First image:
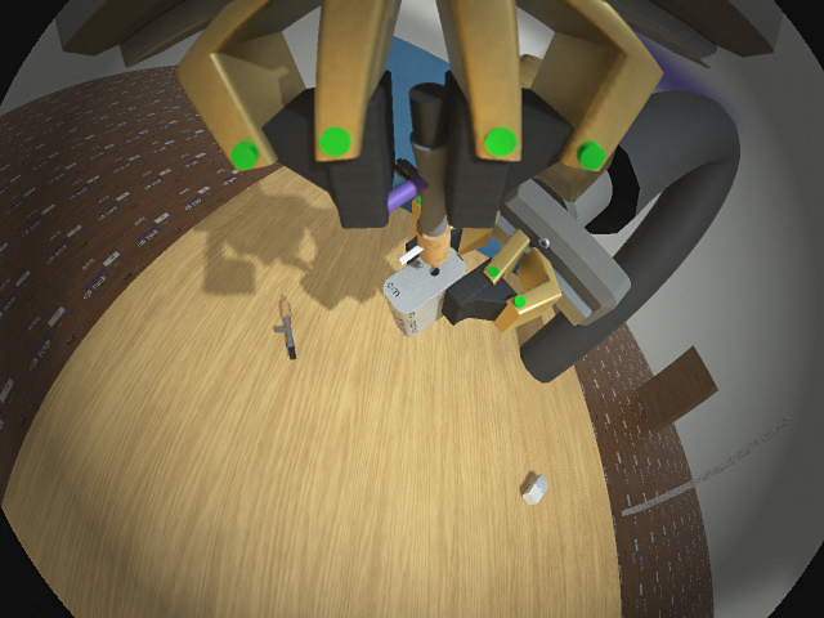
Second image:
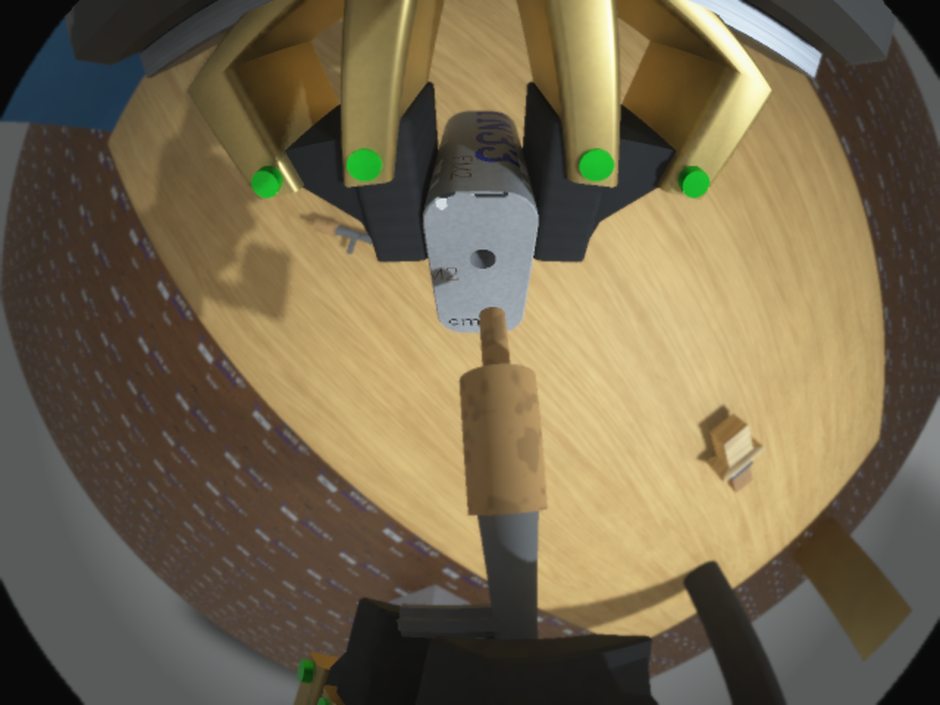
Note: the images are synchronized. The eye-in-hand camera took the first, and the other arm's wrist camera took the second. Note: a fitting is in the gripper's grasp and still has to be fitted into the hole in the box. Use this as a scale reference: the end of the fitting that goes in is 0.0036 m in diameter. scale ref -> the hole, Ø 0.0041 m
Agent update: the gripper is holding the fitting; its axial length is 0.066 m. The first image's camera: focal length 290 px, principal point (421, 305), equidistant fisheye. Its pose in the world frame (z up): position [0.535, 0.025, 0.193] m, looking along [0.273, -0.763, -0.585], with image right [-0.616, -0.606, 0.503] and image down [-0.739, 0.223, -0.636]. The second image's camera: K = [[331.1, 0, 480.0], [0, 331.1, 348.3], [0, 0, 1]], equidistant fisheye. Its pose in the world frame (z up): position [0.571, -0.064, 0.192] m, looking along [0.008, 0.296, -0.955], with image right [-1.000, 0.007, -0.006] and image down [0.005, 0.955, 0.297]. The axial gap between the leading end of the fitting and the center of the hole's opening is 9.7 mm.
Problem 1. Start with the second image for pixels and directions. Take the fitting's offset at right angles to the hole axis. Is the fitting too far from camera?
Yes

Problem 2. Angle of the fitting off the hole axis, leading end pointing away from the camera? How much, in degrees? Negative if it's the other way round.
-5

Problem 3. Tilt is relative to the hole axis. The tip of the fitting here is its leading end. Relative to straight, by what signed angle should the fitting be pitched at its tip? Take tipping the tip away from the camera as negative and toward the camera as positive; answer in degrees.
-5°

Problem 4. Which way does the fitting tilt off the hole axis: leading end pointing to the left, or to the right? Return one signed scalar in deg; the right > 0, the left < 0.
-3

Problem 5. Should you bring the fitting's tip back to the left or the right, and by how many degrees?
The right, 3°

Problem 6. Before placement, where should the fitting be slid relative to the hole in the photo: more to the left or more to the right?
It should be slid more to the left.
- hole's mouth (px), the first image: (434, 271)
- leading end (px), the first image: (434, 263)
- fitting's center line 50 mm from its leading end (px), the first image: (431, 162)
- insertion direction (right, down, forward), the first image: [0.02, 0.34, 0.94]
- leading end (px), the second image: (491, 313)
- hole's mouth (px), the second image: (482, 259)
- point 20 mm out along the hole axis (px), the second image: (483, 376)
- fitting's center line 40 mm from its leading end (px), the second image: (515, 627)
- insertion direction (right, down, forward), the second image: [0.00, -0.85, 0.53]
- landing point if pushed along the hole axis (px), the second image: (490, 265)
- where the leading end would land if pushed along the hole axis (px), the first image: (433, 275)

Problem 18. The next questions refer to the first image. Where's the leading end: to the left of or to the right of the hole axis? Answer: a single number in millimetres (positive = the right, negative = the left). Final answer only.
0
